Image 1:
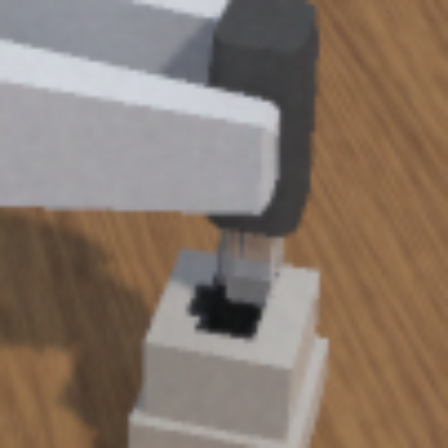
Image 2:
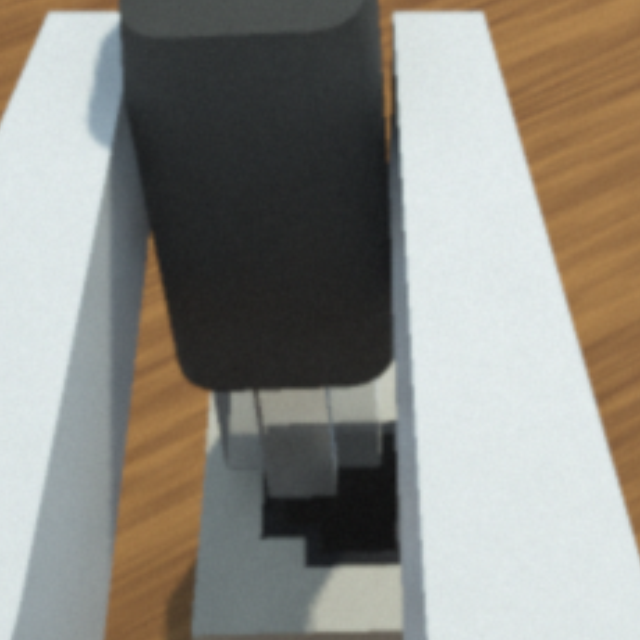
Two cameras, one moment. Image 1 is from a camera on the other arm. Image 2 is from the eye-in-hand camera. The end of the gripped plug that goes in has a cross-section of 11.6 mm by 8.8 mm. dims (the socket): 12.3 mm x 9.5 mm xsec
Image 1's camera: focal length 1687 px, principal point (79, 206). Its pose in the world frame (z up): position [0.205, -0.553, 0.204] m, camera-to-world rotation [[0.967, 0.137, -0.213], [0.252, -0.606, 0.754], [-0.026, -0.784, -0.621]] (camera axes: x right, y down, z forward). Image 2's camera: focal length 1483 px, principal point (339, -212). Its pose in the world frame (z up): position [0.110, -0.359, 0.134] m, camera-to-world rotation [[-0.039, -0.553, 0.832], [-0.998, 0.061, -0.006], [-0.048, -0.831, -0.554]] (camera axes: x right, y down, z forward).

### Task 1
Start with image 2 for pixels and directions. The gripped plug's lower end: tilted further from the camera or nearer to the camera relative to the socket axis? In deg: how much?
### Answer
0.6° further

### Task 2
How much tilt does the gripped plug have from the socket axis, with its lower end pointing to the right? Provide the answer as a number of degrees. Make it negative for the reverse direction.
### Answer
0.8

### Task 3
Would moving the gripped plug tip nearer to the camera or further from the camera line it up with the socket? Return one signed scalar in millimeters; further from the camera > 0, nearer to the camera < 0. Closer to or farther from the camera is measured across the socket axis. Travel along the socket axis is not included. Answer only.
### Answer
-2.8

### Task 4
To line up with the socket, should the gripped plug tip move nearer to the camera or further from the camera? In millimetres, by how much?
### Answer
2.8 mm nearer

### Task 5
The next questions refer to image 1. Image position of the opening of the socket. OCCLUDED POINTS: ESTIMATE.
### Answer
(234, 306)

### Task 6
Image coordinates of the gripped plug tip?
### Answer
(255, 280)

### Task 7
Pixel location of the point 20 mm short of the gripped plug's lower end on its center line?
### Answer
(259, 178)

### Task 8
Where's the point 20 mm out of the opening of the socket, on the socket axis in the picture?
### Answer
(238, 206)

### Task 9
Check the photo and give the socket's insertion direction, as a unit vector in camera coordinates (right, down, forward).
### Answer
[0.03, 0.78, 0.62]

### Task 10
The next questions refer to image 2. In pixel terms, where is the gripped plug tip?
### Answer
(304, 429)

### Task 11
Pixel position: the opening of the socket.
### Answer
(356, 477)

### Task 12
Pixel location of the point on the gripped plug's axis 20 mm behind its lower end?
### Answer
(283, 261)

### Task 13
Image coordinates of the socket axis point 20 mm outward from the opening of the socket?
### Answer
(344, 310)

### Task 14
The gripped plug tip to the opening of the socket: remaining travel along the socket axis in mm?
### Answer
2.6 mm

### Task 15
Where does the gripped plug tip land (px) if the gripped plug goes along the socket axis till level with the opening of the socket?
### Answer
(307, 449)

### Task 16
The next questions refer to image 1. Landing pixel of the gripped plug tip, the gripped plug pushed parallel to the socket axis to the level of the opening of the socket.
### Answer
(254, 293)

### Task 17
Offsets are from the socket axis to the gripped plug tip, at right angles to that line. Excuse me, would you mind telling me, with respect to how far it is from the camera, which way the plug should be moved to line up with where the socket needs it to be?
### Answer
Nearer the camera

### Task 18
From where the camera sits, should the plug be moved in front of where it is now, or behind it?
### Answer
in front

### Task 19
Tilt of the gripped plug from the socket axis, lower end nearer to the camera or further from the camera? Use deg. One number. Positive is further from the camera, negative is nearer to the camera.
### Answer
-0.9

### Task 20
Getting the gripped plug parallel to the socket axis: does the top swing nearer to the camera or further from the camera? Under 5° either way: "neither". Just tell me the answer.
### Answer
neither
